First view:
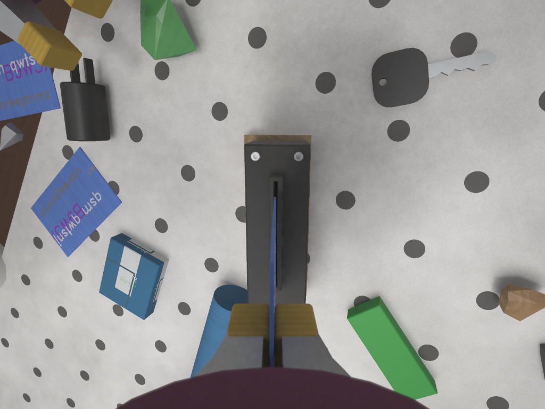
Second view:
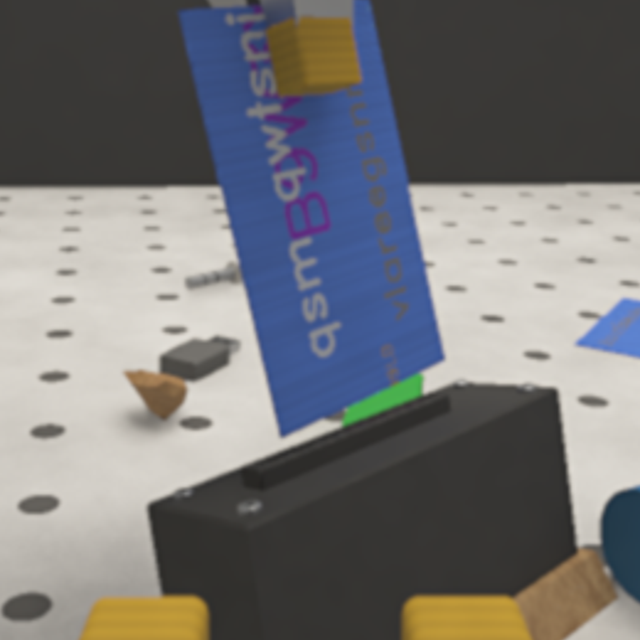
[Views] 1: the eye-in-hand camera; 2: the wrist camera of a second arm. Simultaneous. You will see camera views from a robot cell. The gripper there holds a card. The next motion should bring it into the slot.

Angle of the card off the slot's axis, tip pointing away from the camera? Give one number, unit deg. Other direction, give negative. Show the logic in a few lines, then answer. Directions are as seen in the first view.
Tip at (274, 252)
50 mm back along its center line: (273, 301)
If it were straight, that would be at (267, 311)
The difference has a component of 9.8 px nearer to the camera
At about 2.71 px/mm, that's 9.8 / 2.71 = 3.6 mm
Its tail end leans asin(3.6 / 50) = 4° that way, so its tip points further from the camera
=> +4
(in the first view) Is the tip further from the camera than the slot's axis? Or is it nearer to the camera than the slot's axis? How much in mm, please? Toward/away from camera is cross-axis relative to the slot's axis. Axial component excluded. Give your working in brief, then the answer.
The first view: tip at (274, 252), slot at (275, 236)
The second view: tip at (369, 396), slot at (353, 426)
Let g be the gap along the axis, d the offset away from the first view's camera, and s the offset to the right in the first view
s ≈ 0.6 mm
In the first view it looks 7.5 mm out along the axis: 0.34 g + 0.94 d - 0.01 s = 7.5
In the second view it looks 5.9 mm out along the axis: 0.97 g + 0.15 d + 0.2 s = 5.9
Solving: g = 5.0 mm, d = 6.2 mm
=> Further, 6.2 mm
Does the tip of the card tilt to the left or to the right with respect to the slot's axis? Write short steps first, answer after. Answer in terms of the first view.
Tip at (274, 252)
50 mm back along its center line: (273, 301)
If it were straight, that would be at (267, 311)
The difference has a component of 5.1 px to the right
At about 3.05 px/mm, that's 5.1 / 3.05 = 1.7 mm
Its tail end leans asin(1.7 / 50) = 2° that way, so its tip points to the left
=> Left
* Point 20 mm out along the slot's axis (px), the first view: (273, 252)
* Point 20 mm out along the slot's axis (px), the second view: (340, 335)
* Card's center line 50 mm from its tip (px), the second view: (319, 173)
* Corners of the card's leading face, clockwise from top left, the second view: (284, 436), (439, 362), (442, 362), (287, 436)
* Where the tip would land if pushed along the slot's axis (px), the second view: (373, 418)
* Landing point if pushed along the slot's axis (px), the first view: (275, 248)
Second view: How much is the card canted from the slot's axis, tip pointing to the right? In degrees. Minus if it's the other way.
+4
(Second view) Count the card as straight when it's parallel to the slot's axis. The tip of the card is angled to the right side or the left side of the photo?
It is angled to the right side.
